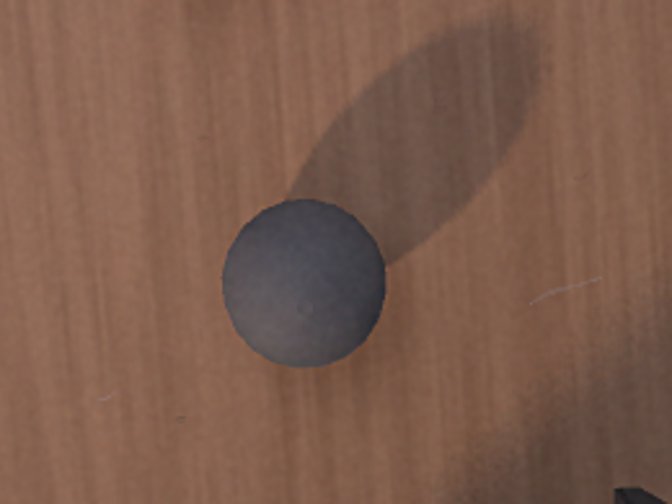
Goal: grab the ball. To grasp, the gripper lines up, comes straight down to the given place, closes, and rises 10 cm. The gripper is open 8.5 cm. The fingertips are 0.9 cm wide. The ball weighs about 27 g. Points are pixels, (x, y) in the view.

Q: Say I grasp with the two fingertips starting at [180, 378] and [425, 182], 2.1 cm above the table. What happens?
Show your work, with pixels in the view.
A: Way in: clear.
The fingers overlap it by 2.3 cm from their tips.
Width at the pads: 4.3 cm
Once gripped, the pads press on it head-on.
Weight: about 27 g
Center of mass: [304, 281], 0.1 cm horizontally from the middle of where it's gripped
The pads can hold that.
Answer: It's held firmly, and lifts cleanly.
